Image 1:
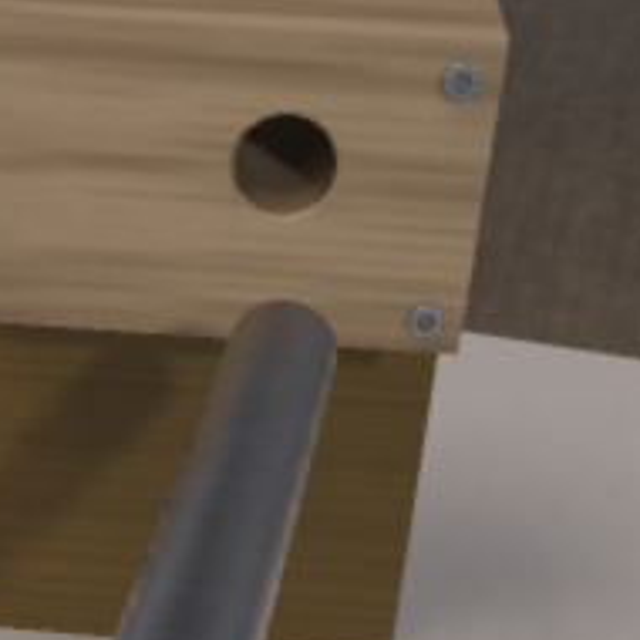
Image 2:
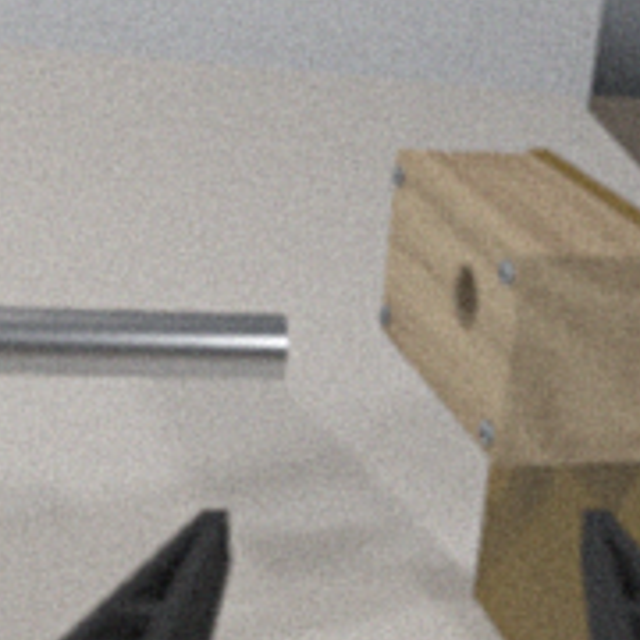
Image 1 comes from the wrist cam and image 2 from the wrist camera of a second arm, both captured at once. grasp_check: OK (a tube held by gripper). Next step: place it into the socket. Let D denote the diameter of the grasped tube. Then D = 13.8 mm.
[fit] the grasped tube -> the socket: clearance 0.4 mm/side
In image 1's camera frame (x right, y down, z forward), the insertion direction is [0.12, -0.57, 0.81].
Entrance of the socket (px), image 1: [284, 167]
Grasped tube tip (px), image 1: [282, 350]
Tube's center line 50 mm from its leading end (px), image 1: [217, 553]
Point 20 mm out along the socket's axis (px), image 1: [281, 218]
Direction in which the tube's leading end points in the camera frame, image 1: [0.23, -0.56, 0.80]
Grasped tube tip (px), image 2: [283, 346]
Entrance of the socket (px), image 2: [464, 300]
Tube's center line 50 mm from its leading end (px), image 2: [37, 341]
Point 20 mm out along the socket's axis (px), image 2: [376, 300]
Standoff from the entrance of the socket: 40 mm
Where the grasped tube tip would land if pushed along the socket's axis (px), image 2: [462, 343]
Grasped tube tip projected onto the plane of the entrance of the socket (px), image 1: [288, 232]
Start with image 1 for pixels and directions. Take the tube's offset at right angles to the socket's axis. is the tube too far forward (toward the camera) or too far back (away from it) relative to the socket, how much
too far back, 10 mm
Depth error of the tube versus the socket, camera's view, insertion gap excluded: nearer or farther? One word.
farther
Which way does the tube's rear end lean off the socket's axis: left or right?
Left
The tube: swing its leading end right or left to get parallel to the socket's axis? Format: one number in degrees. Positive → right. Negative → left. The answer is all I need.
-7
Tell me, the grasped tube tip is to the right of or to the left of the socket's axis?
Right
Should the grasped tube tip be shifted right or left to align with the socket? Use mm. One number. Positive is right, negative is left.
-1
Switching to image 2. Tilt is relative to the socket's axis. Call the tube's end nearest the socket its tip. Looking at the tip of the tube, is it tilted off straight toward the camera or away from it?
Toward
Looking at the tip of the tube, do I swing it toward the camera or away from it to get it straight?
Away
